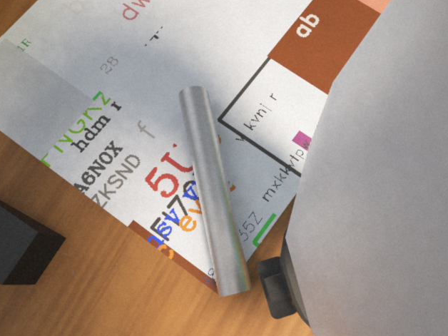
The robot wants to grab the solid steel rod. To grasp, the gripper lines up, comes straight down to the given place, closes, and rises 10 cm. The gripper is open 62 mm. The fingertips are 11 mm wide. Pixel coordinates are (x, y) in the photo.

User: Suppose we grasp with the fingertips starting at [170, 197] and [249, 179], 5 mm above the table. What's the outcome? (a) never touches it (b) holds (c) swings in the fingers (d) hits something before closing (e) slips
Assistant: b
